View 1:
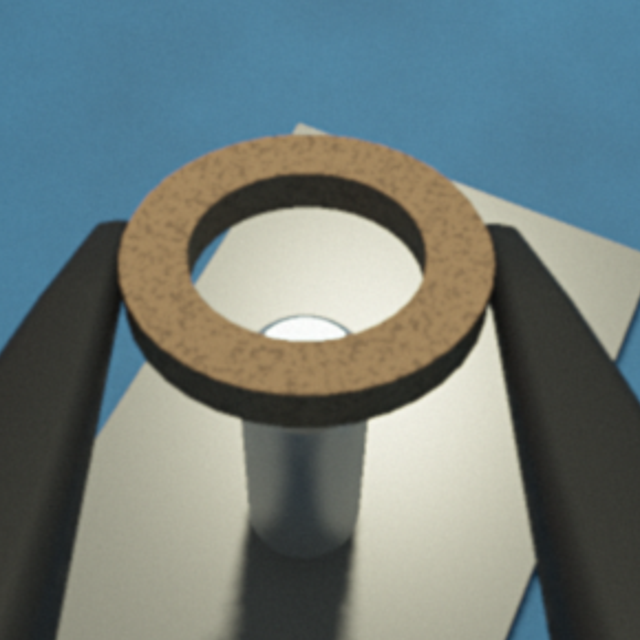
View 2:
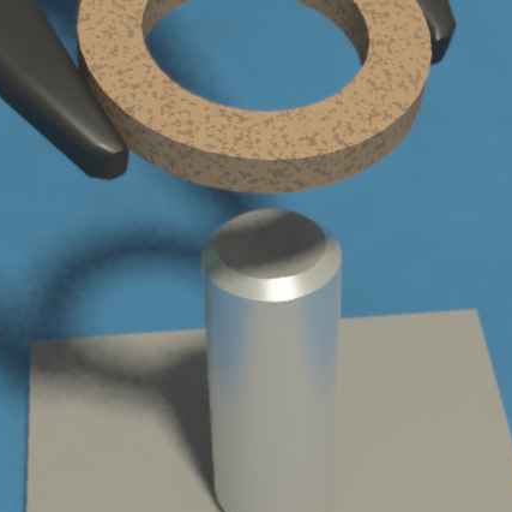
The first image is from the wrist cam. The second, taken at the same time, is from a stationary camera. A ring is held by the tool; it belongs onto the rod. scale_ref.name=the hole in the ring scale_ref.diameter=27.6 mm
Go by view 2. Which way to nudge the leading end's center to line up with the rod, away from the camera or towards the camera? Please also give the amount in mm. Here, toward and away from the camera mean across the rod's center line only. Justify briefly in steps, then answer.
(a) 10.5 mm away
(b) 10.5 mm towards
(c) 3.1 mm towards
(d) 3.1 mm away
View 2: leading end at (251, 66), rod at (271, 243)
View 1: leading end at (306, 286), rod at (305, 365)
Let g be the gap along the axis, d the offset away from view 2's camera, and s the offset to the right in view 2
s ≈ -1.9 mm
In view 2 it looks 21.8 mm out along the axis: 0.78 g + 0.63 d = 21.8
In view 1 it looks 9.3 mm out along the axis: 0.49 g - 0.76 d + 0.43 s = 9.3
Solving: g = 25.4 mm, d = 3.1 mm
Final answer: c

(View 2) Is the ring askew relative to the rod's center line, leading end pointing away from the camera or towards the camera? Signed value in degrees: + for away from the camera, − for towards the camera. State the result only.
10

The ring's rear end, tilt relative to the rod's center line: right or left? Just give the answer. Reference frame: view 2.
Right
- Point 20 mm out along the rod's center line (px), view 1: (305, 285)
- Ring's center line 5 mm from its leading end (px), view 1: (306, 255)
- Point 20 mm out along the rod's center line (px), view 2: (268, 117)
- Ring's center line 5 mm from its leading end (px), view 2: (255, 35)
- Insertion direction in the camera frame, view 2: [0.01, 0.73, 0.68]
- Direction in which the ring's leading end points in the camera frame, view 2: [-0.10, 0.60, 0.80]
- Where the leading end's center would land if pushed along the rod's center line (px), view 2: (256, 228)
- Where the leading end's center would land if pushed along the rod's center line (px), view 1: (305, 389)

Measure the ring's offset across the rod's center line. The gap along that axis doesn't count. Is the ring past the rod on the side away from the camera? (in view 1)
No

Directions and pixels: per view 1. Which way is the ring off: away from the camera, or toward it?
toward
